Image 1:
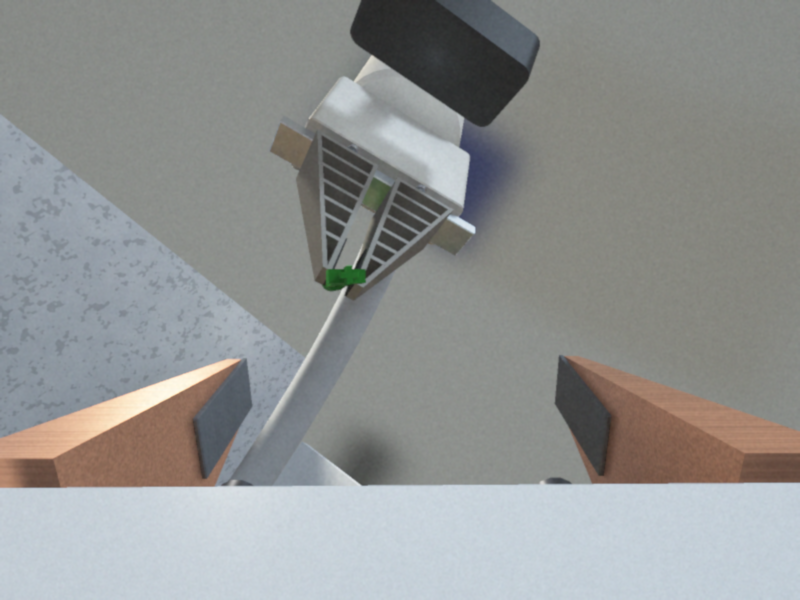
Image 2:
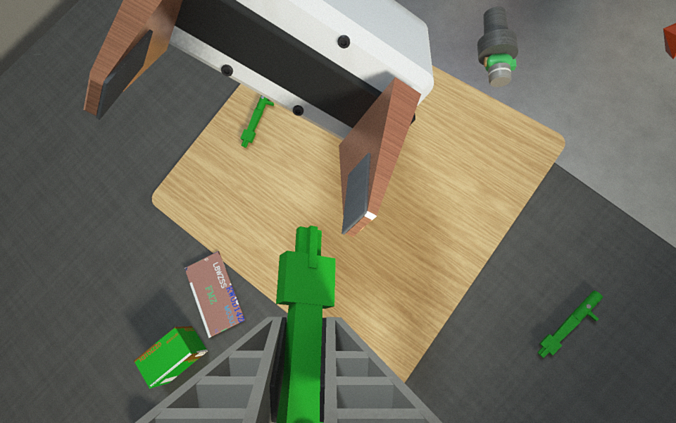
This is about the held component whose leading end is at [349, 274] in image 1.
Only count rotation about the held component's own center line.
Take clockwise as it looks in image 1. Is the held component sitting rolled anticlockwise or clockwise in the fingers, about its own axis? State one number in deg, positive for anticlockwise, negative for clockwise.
28
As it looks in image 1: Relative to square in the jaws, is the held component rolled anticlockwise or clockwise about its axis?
Anticlockwise
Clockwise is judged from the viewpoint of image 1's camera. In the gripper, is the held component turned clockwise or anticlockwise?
Anticlockwise
